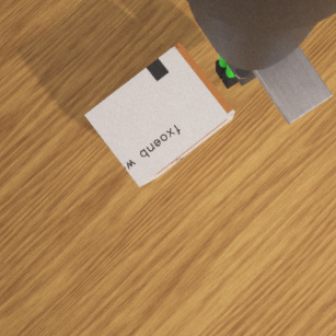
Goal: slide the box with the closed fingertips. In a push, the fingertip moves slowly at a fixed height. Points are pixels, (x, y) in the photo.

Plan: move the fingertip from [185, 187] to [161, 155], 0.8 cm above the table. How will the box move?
It slides, and turns clockwise by about 20° (seen from above).
